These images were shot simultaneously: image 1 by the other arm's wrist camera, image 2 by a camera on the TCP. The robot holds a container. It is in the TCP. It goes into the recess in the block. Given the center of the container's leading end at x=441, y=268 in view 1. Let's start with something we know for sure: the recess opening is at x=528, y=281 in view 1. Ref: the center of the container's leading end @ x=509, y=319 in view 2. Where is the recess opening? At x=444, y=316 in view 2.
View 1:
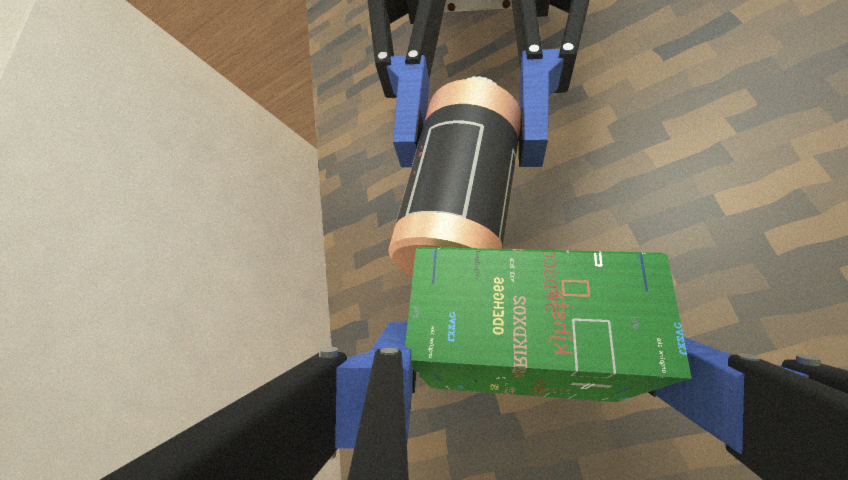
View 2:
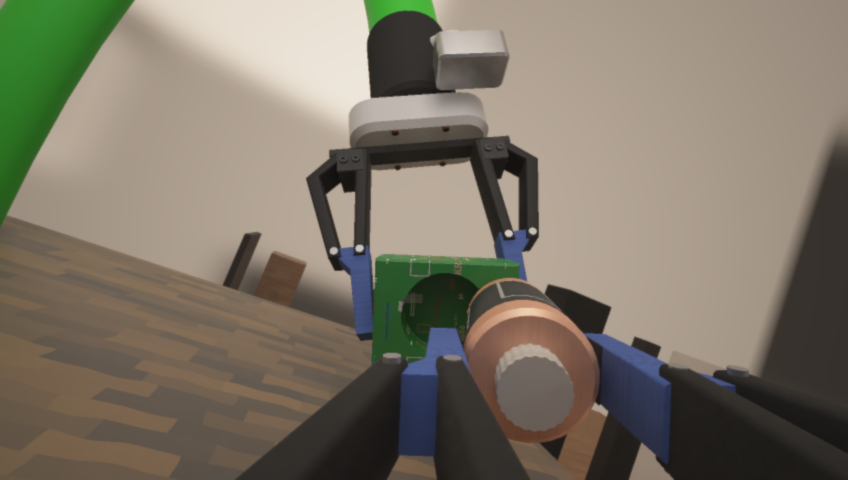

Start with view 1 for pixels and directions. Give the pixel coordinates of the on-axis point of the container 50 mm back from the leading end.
x=464, y=164
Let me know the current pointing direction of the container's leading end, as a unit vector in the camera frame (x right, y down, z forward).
[-0.21, 0.88, -0.42]
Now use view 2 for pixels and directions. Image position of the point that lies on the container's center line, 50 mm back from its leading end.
x=519, y=349
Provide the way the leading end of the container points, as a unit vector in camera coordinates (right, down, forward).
[0.11, -0.03, 0.99]
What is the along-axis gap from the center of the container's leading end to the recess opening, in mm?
3.9 mm
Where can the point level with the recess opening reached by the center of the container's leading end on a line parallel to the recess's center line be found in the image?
x=507, y=318
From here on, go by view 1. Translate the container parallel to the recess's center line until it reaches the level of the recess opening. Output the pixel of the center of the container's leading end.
x=440, y=277
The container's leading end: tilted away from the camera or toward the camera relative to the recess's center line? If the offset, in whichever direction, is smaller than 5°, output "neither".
neither
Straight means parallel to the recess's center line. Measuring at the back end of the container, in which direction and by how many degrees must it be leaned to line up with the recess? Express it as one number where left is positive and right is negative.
+7°
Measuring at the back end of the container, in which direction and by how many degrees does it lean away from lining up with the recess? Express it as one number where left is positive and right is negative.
-7°
